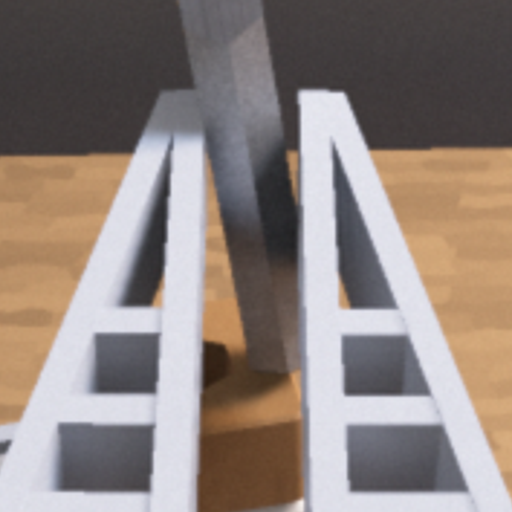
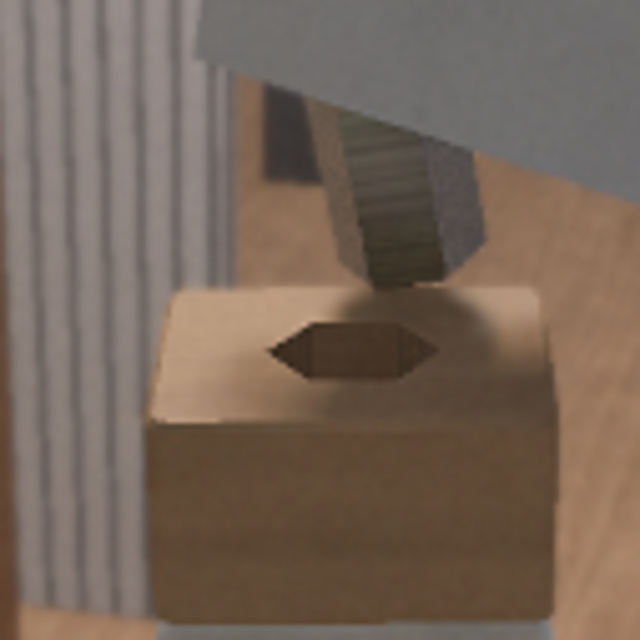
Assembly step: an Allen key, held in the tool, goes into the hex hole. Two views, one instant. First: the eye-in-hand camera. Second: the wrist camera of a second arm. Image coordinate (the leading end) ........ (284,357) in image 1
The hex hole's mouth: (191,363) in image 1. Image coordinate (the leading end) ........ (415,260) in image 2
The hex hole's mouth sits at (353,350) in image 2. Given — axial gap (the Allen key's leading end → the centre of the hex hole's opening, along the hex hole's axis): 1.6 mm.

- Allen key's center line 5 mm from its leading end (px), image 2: (397,171)
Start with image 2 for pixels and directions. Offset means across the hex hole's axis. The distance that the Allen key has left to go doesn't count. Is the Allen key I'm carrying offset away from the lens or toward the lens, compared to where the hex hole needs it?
It's offset away from the lens.
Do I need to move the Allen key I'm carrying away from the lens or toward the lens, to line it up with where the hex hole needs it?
I need to move it toward the lens.
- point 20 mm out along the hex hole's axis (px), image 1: (179,186)
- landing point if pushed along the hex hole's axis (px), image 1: (285,370)
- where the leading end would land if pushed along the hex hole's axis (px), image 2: (415,289)
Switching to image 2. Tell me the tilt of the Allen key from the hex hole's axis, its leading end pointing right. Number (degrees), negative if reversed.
10.2
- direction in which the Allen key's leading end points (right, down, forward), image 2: [0.19, 0.79, 0.58]
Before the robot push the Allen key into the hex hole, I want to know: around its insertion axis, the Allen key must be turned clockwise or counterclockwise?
Counterclockwise
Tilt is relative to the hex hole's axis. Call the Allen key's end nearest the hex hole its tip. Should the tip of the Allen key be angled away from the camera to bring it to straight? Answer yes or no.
no
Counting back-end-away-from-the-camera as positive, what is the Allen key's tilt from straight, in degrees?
-6.0 degrees
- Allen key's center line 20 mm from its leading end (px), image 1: (248,163)
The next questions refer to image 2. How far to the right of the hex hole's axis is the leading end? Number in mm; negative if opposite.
3.1
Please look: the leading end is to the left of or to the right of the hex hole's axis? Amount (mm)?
right, 3.1 mm
